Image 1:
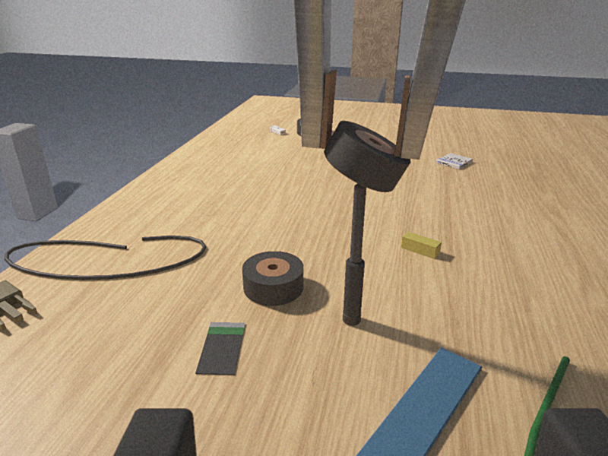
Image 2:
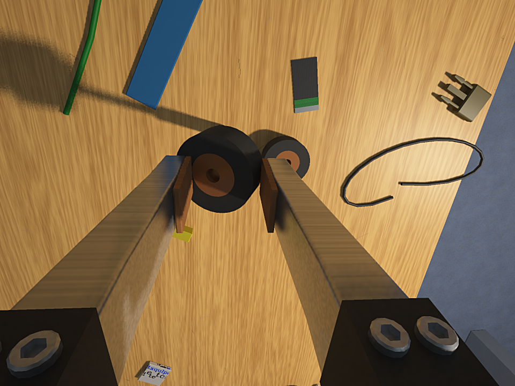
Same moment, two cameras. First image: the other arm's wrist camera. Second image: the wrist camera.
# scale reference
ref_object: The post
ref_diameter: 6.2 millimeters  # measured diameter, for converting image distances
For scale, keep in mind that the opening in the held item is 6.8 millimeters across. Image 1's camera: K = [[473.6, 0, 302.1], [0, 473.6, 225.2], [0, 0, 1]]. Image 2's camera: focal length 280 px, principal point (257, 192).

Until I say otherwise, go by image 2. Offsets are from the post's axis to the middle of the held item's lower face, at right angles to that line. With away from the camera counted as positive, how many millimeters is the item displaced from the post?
-2.0 mm
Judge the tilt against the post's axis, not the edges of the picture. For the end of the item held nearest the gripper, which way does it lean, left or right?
left
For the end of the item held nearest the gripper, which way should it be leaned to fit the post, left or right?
right
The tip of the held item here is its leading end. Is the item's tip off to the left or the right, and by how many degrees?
The right, 26°
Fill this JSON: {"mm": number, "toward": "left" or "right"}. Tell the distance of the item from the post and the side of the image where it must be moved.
{"mm": 1.4, "toward": "left"}
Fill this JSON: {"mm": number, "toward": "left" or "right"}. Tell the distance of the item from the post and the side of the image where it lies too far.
{"mm": 1.4, "toward": "right"}
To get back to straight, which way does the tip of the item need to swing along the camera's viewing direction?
Away from the camera
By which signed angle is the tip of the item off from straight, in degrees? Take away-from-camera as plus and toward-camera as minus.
-2°
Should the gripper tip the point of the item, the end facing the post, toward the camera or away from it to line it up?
Away from it
